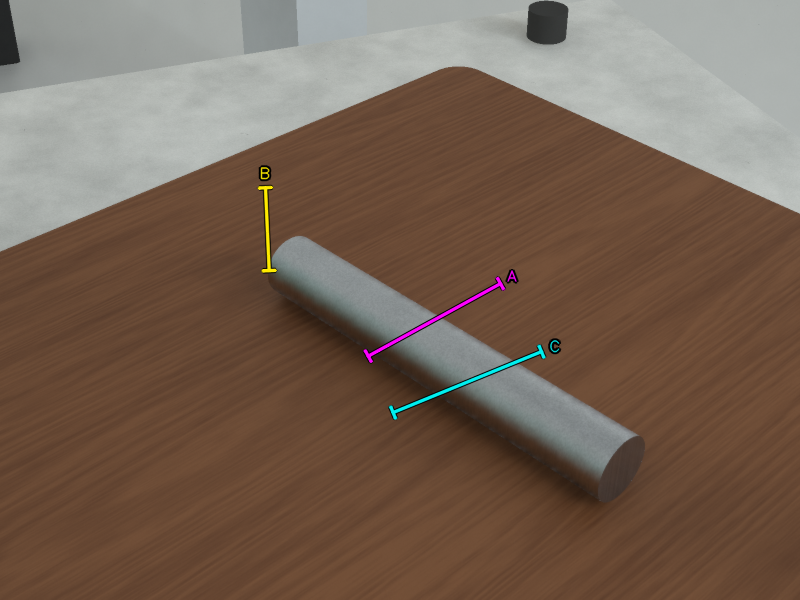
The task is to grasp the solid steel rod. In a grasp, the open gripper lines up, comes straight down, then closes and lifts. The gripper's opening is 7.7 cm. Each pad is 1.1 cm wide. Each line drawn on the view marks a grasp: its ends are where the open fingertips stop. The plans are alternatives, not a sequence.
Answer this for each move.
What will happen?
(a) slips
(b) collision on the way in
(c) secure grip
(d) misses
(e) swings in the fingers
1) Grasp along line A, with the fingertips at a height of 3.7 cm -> d
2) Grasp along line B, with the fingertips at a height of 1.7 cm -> b
